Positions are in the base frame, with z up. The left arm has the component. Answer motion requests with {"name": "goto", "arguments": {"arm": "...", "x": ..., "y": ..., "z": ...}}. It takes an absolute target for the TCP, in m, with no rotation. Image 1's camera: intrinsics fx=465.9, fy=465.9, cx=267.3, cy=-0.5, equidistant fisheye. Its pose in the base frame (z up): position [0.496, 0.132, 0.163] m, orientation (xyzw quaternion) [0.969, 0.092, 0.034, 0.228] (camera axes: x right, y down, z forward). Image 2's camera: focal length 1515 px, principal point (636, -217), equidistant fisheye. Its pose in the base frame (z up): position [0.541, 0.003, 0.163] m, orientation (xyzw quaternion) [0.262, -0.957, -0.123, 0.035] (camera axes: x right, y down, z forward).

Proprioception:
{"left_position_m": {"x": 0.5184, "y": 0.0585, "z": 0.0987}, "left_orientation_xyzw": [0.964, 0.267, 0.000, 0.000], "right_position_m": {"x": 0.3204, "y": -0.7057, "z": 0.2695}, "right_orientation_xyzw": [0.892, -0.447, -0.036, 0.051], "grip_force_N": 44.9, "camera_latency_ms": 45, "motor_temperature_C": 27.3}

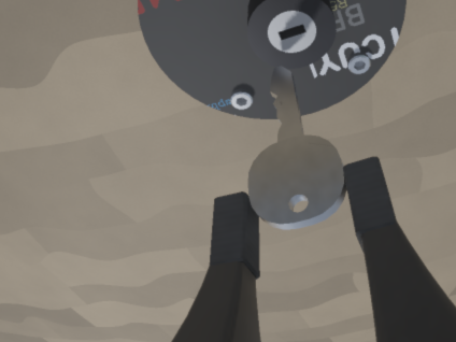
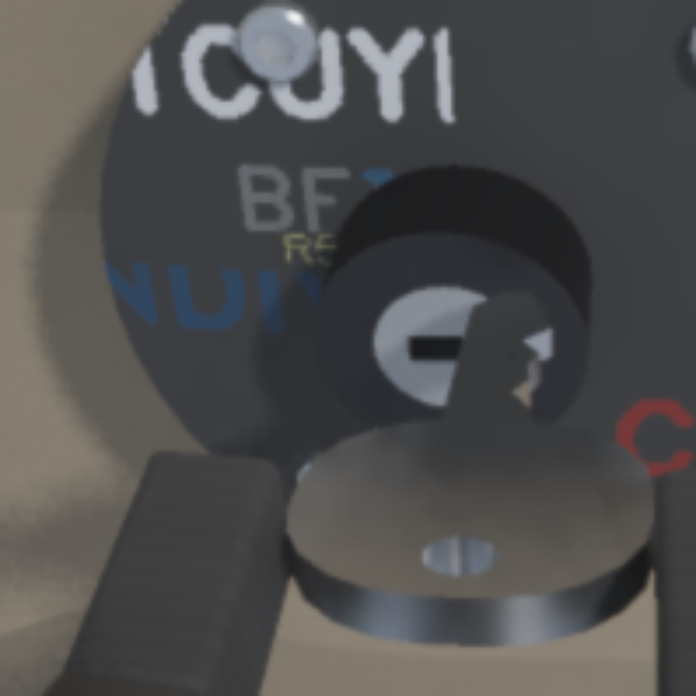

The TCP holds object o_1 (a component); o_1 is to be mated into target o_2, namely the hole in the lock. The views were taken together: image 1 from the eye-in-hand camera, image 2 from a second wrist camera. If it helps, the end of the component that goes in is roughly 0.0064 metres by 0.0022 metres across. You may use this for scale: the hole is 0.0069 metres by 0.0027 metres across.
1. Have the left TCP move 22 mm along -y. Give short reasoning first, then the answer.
Now at {"x": 0.5184, "y": 0.0585, "z": 0.0987}
Move by {"x": 0.0000, "y": -0.0220, "z": 0.0000}
x: 0.5184 + 0.0000 = 0.5184
y: 0.0585 - 0.0220 = 0.0365
z: 0.0987 + 0.0000 = 0.0987
=> {"name": "goto", "arguments": {"arm": "left", "x": 0.5184, "y": 0.0365, "z": 0.0987}}

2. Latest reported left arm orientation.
[0.964, 0.267, 0.000, 0.000]

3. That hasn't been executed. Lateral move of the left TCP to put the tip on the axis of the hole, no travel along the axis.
{"name": "goto", "arguments": {"arm": "left", "x": 0.5200, "y": 0.0679, "z": 0.0987}}
